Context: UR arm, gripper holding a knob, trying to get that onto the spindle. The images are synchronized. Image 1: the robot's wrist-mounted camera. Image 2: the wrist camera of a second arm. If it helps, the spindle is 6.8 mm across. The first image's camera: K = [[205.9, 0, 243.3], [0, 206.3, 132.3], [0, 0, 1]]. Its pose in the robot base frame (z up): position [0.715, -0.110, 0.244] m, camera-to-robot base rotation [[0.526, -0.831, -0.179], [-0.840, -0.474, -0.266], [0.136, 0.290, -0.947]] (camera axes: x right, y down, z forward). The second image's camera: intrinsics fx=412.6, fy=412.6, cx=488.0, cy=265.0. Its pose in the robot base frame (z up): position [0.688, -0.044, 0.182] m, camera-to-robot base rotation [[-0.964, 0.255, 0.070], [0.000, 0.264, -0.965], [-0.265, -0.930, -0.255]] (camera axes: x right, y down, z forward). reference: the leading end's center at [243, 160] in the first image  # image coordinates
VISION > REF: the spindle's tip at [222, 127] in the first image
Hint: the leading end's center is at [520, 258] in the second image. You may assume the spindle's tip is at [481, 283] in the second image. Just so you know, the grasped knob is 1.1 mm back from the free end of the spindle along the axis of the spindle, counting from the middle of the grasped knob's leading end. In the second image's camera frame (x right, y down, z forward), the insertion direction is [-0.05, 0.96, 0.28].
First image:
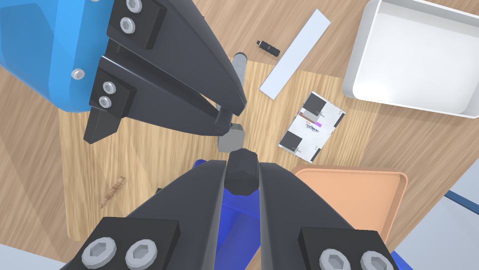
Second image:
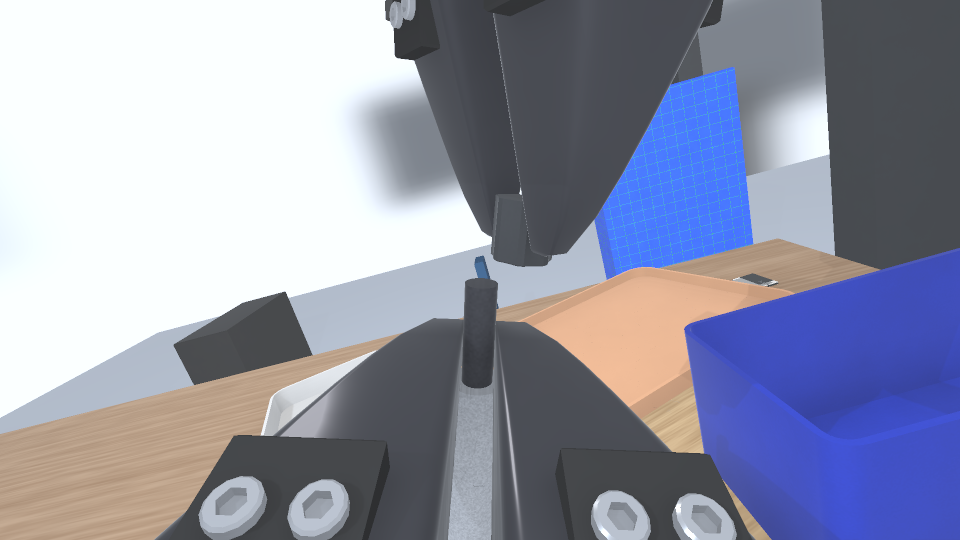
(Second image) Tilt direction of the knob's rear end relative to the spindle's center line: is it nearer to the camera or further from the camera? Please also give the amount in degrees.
0.0°

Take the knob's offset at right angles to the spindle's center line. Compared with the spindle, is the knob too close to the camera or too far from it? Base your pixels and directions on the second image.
Too far

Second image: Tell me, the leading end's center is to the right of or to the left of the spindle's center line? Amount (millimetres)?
8 mm right

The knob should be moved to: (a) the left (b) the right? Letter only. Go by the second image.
a

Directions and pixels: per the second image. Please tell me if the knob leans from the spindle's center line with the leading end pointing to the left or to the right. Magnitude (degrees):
1.9° left

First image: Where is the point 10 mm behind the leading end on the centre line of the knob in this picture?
[241, 175]

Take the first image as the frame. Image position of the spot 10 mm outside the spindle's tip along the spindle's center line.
[218, 140]

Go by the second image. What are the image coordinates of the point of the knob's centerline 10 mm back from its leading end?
[525, 218]

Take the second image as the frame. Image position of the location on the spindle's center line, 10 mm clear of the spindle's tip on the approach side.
[483, 235]

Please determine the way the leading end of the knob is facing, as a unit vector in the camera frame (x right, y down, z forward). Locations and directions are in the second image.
[-0.08, 0.96, 0.28]

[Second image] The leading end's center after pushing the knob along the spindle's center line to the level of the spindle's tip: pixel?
[520, 262]

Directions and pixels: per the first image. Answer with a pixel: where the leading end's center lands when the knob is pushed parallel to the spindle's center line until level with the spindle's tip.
[243, 159]

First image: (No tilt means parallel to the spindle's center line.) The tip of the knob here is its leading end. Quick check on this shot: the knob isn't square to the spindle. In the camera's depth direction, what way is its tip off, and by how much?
Toward the camera, 1.7°
